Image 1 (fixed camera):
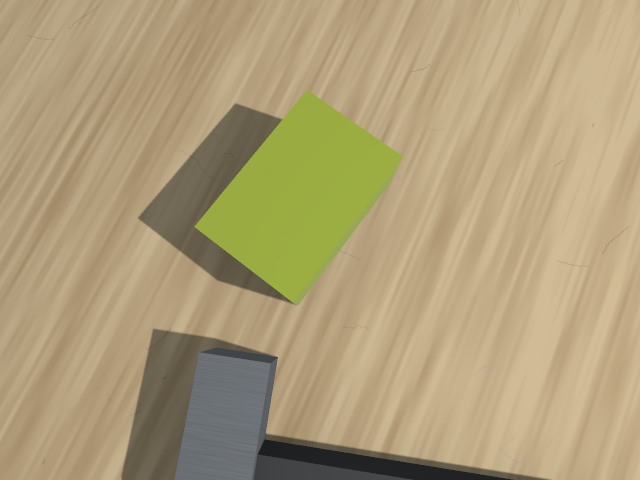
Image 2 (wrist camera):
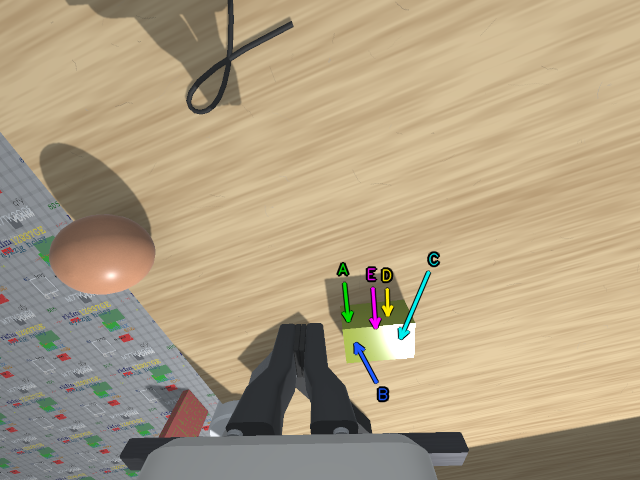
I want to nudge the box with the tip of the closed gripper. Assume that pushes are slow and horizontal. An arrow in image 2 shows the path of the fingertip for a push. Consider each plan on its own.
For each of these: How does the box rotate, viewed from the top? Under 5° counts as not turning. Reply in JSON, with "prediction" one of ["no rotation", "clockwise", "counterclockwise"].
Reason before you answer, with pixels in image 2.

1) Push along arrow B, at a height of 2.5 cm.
Center of mass: (375, 330)
Path: (376, 382) to (356, 344)
Looking along the push, its line passes 2.4 cm left of the center of mass.
Pushing on the left turns it clockwise.
Answer: {"prediction": "clockwise"}

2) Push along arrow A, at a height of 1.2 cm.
Center of mass: (375, 330)
Path: (344, 283) to (348, 320)
Looking along the push, its line passes 2.8 cm right of the center of mass.
Pushing on the right turns it counterclockwise.
Answer: {"prediction": "counterclockwise"}
